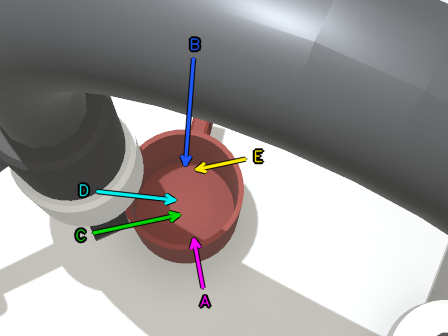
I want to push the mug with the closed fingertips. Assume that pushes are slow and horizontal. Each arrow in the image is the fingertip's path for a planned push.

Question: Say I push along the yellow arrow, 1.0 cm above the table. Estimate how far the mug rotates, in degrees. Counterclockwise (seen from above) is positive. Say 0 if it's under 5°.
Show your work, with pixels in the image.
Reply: The push goes from (244, 159) to (196, 169).
In the image, it goes mostly left.
The center of mass is at (186, 194). Projected to the push's height, it's at (186, 200).
The push's line passes above the center of mass.
Pushing left, above the center of mass, turns it counterclockwise.
Answer: 10
